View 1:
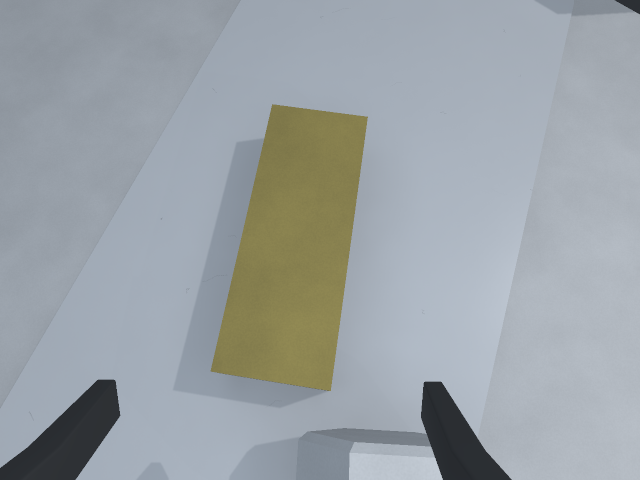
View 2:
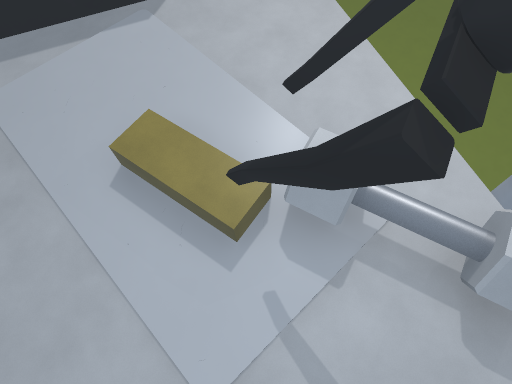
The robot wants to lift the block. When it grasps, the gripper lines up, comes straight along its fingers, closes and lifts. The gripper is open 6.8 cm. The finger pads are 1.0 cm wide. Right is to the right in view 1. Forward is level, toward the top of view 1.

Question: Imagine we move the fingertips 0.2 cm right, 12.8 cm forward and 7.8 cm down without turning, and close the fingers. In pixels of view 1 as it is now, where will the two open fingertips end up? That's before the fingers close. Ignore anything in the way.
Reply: (232, 124) and (367, 125)

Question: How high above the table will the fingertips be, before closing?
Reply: 4.1 cm

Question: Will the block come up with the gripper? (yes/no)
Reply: no

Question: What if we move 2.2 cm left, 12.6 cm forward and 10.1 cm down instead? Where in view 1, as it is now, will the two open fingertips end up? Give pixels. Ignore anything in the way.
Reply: (198, 152) and (321, 153)

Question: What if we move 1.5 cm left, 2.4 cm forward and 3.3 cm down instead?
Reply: (130, 317) and (344, 318)

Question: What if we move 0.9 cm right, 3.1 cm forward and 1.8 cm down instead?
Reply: (196, 281) and (431, 283)
